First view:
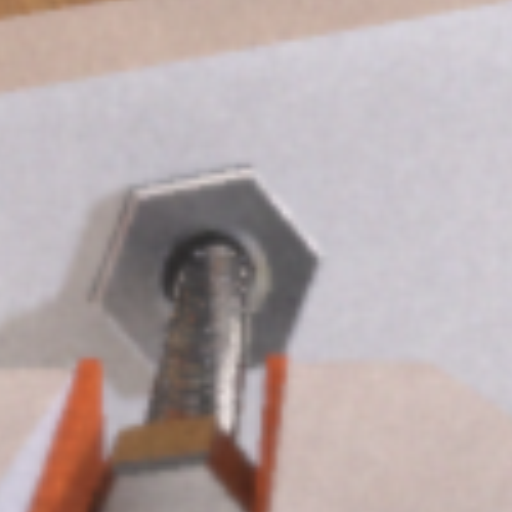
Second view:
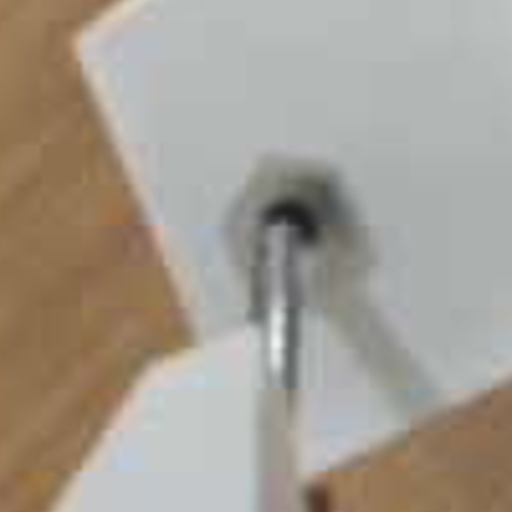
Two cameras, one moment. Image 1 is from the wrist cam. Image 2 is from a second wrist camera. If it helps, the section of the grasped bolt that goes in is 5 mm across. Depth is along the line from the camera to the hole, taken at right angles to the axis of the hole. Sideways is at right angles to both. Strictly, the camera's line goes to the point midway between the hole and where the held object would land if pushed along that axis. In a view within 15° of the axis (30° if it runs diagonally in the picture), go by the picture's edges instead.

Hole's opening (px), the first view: [210, 280]
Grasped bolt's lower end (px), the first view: [216, 283]
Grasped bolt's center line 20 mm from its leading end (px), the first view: [196, 403]
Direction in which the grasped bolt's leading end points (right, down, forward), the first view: [0.01, -0.20, 0.98]
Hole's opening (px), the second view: [287, 233]
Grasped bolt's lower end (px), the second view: [280, 244]
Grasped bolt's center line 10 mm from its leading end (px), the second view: [274, 314]
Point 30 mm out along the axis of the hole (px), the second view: [215, 400]
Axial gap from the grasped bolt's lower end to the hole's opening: 2.2 mm
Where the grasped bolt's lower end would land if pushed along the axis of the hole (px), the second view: [284, 235]
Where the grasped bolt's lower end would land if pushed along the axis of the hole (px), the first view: [210, 275]
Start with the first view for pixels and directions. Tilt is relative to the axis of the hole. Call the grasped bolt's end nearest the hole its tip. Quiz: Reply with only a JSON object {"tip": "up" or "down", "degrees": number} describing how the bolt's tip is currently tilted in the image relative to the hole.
{"tip": "up", "degrees": 4}
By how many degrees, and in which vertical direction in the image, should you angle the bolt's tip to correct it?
4° down
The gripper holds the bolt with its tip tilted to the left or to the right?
The tip is tilted to the right.
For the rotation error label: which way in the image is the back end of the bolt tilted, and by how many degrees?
Left, 14°
